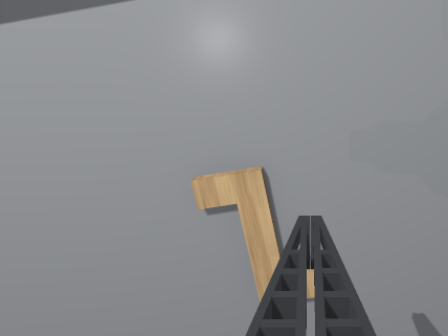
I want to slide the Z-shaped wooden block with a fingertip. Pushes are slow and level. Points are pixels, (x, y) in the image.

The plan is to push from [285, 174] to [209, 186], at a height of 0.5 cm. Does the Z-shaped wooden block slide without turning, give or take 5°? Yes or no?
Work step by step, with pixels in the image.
In the image, it goes mostly left.
The center of mass is at [261, 238].
The push's line passes above the center of mass.
Pushing left, above the center of mass, turns it counterclockwise.
Answer: No
